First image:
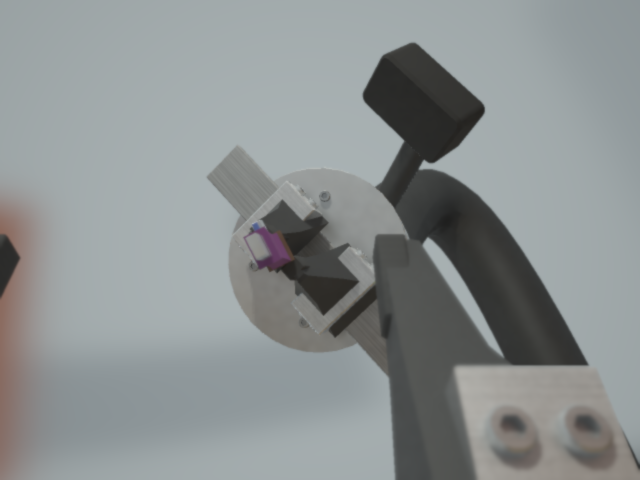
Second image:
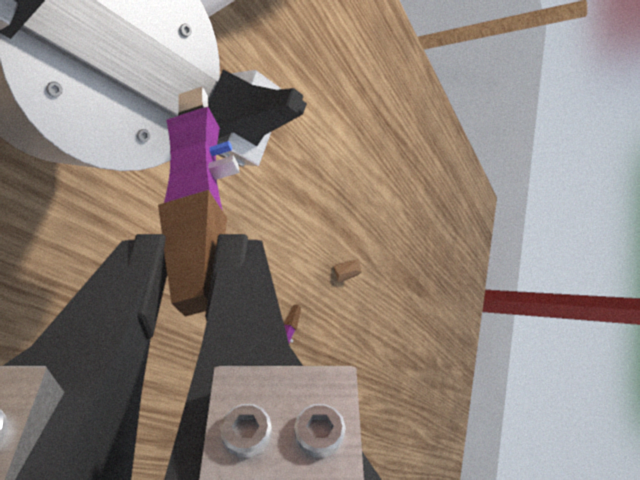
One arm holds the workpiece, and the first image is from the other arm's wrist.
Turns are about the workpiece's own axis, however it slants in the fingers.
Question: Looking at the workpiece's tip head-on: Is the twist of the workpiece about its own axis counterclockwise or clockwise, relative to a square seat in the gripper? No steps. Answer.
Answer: Clockwise
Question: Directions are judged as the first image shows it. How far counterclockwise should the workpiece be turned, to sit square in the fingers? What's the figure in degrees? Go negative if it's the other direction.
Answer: 15.5
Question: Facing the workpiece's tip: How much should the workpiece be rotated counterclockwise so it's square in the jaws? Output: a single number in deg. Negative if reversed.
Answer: 15.5
